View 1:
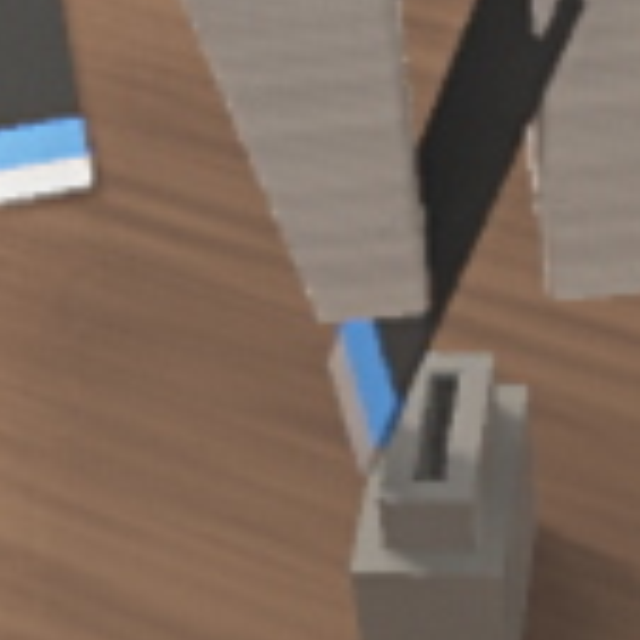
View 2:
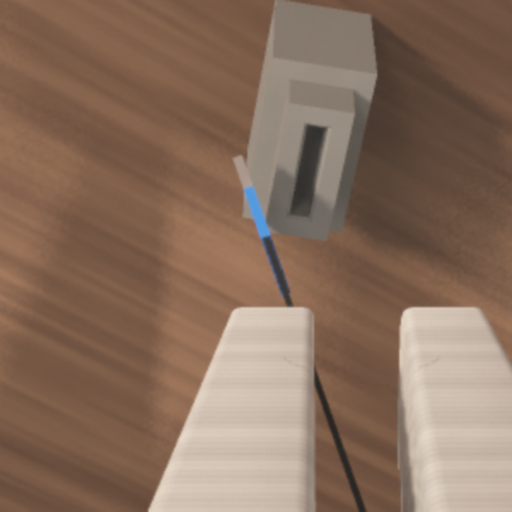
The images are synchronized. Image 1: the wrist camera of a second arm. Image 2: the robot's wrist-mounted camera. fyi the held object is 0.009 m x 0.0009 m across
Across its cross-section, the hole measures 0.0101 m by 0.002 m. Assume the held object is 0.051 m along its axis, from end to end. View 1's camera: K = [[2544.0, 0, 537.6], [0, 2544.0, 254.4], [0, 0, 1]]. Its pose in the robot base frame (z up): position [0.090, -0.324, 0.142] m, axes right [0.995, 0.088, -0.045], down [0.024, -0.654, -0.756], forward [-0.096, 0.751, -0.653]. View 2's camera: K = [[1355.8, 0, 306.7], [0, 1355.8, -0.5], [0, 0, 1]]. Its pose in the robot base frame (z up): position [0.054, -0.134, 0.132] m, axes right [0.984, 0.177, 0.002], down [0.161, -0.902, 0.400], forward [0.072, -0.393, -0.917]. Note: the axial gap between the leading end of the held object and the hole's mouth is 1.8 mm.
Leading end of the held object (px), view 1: (351, 418)
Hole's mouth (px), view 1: (436, 424)
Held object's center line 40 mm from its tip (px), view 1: (500, 65)
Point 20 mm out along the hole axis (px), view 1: (414, 201)
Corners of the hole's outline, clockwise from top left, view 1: (431, 373), (459, 374), (442, 478), (413, 477)
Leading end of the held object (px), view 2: (247, 186)
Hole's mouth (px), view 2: (308, 173)
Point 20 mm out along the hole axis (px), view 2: (308, 298)
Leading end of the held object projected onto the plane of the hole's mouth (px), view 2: (248, 176)
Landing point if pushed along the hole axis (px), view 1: (353, 436)
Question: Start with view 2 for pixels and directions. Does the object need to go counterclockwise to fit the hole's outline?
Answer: No
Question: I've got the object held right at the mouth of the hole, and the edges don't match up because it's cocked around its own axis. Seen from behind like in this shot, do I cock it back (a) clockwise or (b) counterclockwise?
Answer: a
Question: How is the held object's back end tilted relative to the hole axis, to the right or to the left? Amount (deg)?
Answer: Right, 17°
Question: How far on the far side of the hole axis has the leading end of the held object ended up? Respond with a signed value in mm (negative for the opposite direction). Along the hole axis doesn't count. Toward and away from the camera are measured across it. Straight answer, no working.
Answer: +0.6
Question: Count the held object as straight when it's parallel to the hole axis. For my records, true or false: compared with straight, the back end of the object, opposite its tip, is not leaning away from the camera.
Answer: False
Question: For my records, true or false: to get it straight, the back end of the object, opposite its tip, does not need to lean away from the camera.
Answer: True
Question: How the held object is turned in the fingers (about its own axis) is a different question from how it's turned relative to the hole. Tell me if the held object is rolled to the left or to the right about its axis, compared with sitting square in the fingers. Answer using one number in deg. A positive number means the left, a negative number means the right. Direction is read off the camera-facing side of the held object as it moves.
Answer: +12
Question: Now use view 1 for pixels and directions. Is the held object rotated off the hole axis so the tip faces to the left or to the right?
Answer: Left
